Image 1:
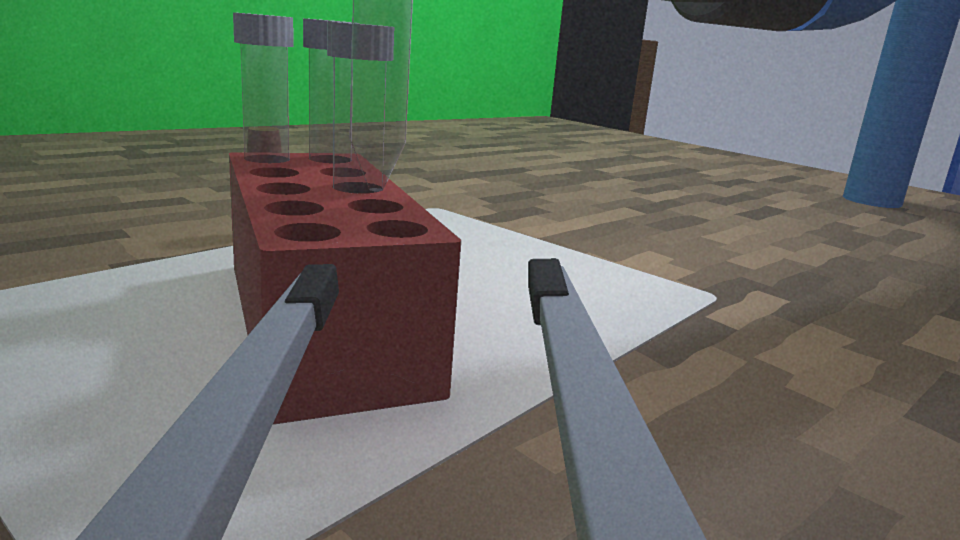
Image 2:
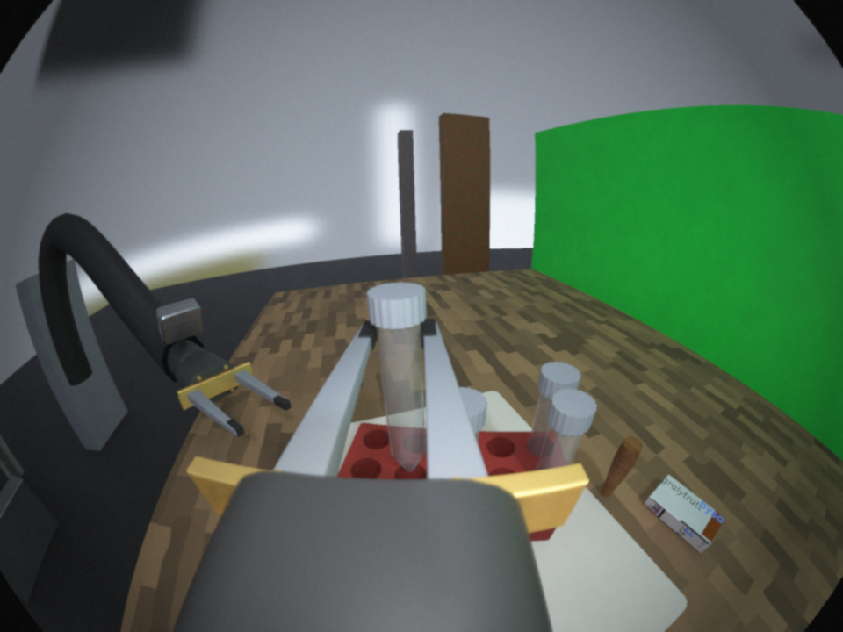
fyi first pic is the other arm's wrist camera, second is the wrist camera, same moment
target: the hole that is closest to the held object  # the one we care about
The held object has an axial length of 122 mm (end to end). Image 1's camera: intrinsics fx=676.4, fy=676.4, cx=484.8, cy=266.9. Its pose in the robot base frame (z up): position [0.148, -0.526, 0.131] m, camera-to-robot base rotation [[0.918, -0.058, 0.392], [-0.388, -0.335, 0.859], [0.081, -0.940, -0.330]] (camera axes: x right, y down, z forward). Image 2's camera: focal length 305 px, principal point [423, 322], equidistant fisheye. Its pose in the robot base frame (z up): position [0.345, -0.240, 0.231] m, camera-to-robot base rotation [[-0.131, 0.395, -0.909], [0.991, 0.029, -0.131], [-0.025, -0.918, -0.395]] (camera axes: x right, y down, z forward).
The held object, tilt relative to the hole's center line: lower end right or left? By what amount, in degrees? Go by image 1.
0 deg
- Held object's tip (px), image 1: [376, 189]
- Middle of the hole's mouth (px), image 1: [375, 205]
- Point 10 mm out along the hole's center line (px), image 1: [376, 181]
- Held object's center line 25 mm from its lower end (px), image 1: [378, 125]
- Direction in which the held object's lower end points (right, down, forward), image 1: [-0.09, 0.94, 0.33]
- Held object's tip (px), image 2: [410, 469]
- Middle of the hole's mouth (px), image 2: [410, 474]
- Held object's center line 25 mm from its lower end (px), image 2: [407, 443]
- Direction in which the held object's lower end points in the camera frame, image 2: [0.03, 0.92, 0.40]
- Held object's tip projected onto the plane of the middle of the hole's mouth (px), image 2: [410, 474]
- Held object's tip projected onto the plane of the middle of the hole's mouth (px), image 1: [375, 205]
